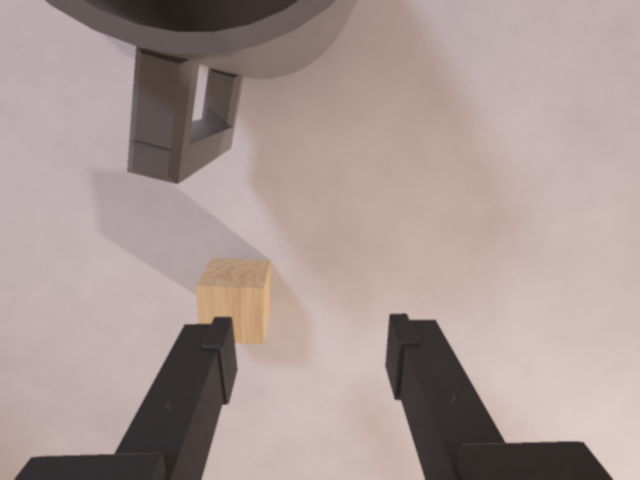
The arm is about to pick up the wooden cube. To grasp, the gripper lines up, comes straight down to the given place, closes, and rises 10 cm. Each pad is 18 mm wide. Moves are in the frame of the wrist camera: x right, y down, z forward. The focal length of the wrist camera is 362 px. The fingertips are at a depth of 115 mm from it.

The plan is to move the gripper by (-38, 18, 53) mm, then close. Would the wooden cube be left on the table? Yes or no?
Yes

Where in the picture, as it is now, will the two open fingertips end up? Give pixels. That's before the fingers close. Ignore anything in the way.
(180, 350) and (284, 348)

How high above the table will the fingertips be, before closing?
34 mm

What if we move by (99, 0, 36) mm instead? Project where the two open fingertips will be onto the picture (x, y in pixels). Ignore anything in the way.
(495, 319) and (608, 317)
